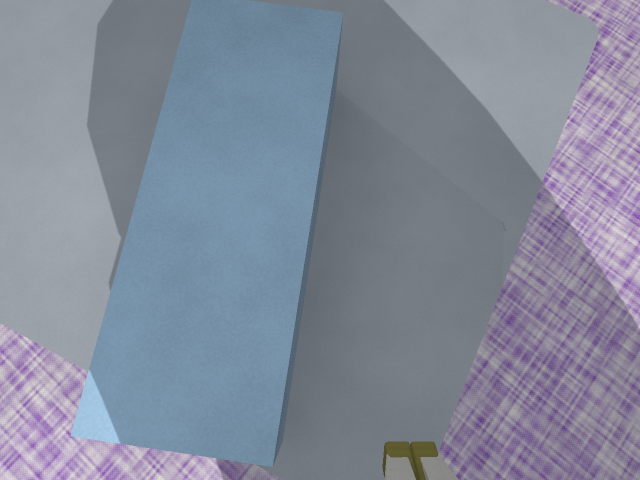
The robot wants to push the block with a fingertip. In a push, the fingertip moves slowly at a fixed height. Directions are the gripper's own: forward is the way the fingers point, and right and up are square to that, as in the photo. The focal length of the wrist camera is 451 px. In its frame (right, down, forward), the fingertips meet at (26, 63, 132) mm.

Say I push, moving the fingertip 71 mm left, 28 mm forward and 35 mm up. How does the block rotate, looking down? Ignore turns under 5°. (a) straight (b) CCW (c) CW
c

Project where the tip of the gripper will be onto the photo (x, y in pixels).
(177, 301)

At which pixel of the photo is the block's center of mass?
(237, 217)

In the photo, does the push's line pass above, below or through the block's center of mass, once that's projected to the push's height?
Below it
